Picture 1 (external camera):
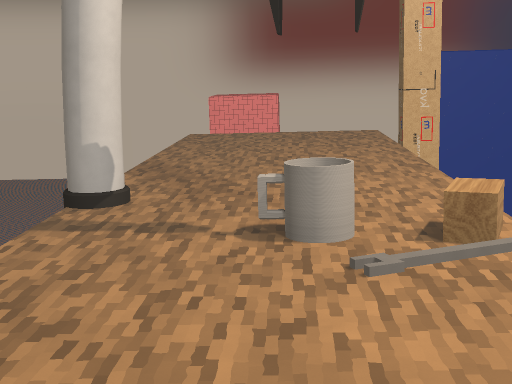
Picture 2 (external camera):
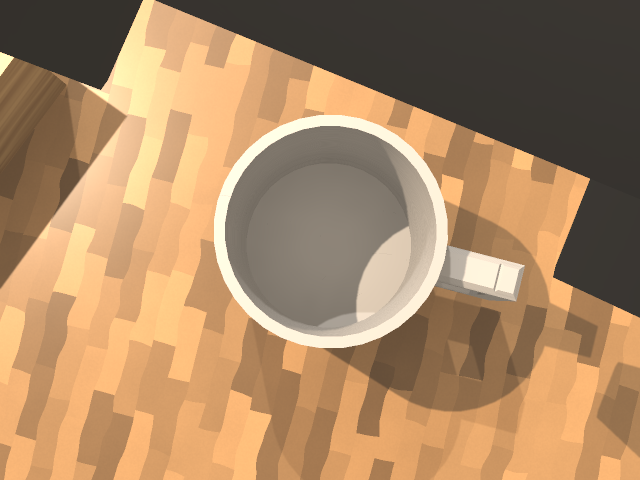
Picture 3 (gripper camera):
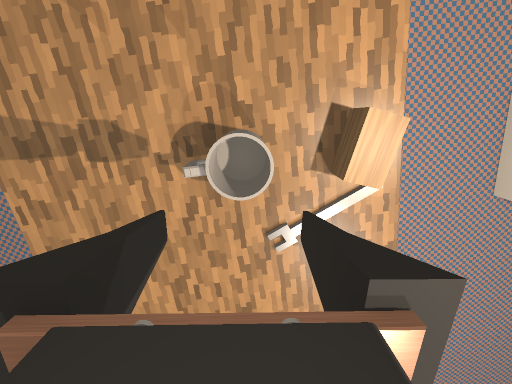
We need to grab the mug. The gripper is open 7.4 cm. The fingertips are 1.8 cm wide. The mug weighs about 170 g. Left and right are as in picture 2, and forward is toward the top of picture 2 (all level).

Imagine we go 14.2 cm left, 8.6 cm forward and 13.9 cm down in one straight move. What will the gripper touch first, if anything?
Nothing
